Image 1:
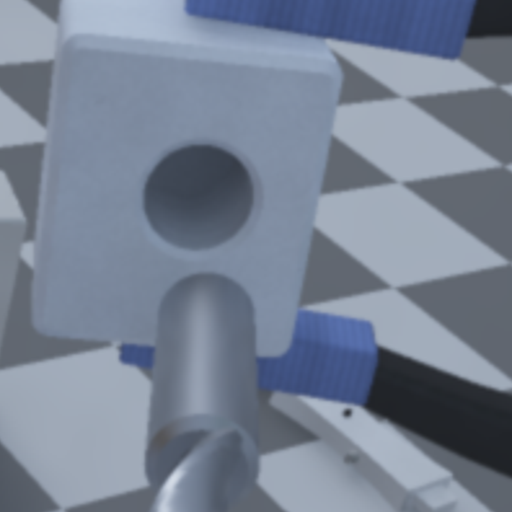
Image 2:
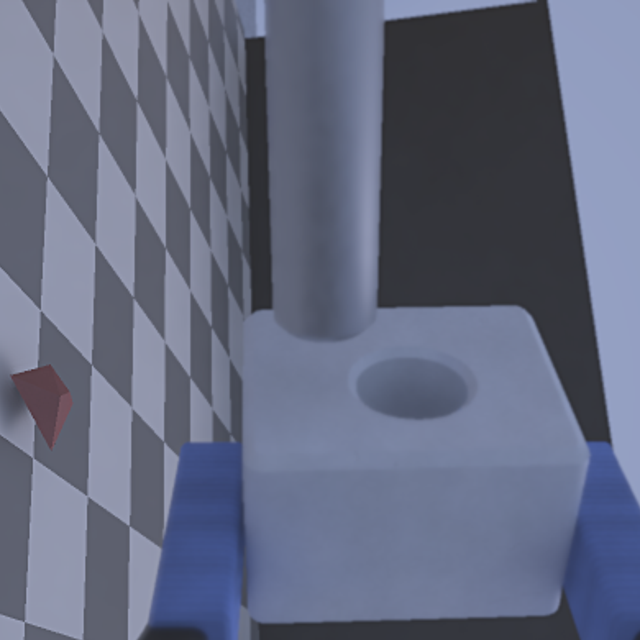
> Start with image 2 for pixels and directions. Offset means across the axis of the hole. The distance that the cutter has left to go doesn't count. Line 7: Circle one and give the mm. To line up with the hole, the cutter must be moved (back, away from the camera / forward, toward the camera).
Back, away from the camera, 3 mm

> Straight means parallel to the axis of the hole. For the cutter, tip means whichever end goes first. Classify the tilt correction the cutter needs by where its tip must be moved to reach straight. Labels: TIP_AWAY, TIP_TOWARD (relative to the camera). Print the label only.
TIP_AWAY

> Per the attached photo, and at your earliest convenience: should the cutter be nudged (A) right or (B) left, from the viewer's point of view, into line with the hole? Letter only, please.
A

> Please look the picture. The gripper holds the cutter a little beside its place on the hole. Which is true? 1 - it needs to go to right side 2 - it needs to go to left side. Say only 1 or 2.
1

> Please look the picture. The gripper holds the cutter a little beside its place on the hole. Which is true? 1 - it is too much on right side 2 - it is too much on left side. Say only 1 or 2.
2
